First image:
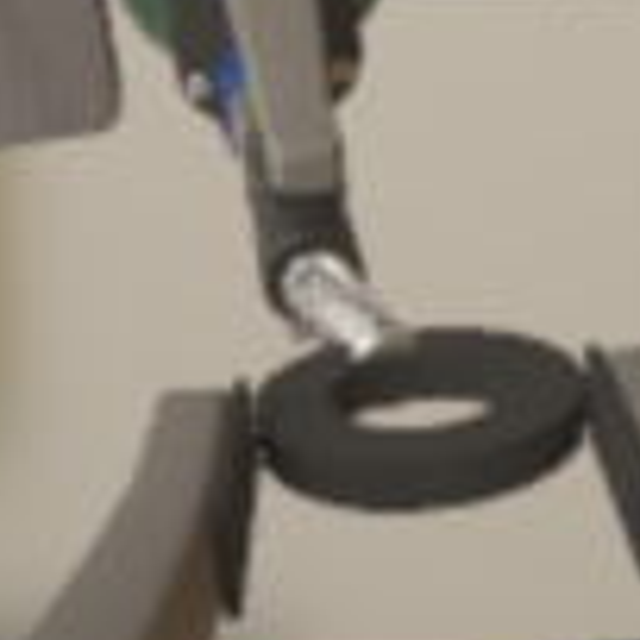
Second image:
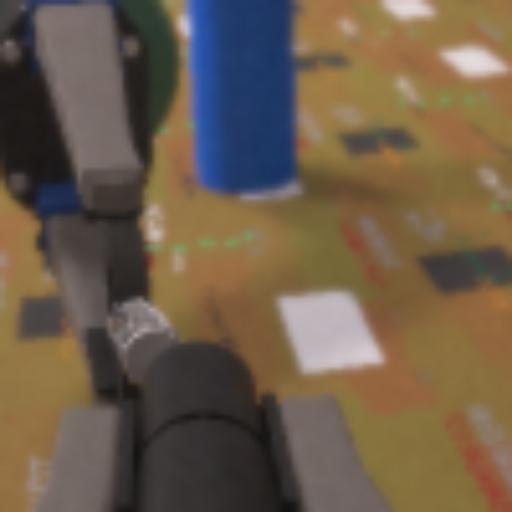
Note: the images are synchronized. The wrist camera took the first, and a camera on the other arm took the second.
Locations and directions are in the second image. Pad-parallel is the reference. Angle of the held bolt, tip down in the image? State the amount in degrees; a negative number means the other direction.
-15
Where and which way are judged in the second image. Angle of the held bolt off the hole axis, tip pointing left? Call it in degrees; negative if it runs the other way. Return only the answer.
-7
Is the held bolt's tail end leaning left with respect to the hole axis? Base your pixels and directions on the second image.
Yes
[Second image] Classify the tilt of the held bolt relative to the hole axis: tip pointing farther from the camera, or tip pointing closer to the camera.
Closer
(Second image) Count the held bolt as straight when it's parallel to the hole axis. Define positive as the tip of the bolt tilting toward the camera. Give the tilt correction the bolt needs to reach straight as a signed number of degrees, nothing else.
-9
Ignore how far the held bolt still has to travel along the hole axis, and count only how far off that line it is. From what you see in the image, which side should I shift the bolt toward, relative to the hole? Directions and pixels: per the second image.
The right
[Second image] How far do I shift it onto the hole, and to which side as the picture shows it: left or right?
5 mm to the right
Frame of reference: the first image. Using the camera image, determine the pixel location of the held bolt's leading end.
(318, 285)
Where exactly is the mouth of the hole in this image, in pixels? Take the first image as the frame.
(314, 281)
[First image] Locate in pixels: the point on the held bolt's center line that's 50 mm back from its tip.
(467, 469)
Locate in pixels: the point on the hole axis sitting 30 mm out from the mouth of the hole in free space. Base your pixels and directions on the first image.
(341, 408)
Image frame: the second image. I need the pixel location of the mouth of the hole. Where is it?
(198, 392)
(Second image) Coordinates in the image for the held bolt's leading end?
(154, 359)
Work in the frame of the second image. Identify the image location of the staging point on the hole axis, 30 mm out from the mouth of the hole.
(192, 310)
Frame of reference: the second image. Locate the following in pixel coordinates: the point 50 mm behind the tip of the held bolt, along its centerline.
(122, 301)
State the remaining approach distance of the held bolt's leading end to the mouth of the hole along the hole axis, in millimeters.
11 mm
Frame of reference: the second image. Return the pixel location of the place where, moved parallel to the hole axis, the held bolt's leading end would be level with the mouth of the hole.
(153, 393)
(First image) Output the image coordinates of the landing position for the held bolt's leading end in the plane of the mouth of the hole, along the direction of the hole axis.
(309, 244)
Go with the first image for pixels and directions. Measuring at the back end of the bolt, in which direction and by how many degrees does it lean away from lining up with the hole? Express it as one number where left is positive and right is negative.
-10°
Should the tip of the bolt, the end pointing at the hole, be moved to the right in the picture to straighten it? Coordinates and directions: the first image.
Yes
